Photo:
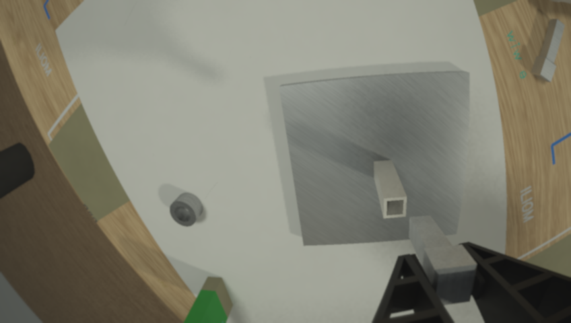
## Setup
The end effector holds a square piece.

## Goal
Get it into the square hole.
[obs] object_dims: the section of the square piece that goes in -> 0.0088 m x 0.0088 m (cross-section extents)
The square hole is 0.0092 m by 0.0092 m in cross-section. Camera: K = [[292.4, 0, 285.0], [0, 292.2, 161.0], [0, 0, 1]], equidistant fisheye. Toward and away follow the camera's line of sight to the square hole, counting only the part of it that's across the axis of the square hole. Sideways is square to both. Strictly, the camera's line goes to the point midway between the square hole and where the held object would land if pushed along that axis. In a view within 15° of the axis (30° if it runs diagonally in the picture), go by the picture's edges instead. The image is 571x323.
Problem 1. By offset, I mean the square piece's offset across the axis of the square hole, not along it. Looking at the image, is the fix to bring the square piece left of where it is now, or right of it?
The fix is to bring it left.
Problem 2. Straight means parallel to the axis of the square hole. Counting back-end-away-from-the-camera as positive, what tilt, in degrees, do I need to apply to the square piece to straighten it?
14 degrees
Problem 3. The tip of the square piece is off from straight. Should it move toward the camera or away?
toward
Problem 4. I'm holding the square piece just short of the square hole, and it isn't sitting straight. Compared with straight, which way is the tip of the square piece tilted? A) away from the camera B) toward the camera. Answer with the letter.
A
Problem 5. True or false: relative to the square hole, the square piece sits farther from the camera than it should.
False
